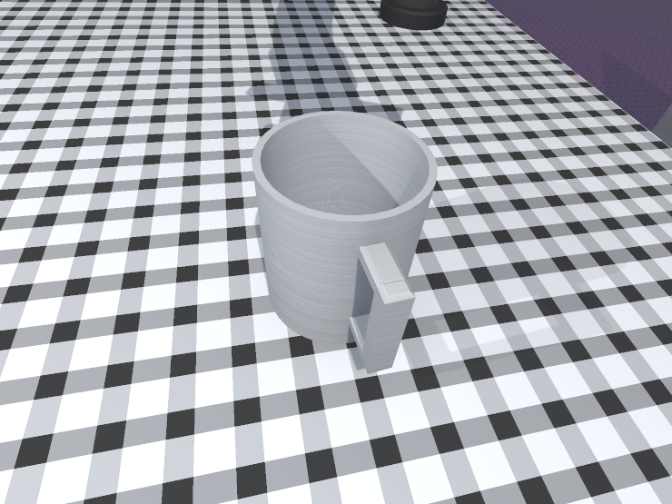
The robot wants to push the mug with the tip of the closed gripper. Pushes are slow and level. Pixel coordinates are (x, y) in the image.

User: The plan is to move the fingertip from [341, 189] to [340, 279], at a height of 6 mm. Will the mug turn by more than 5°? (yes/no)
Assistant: no
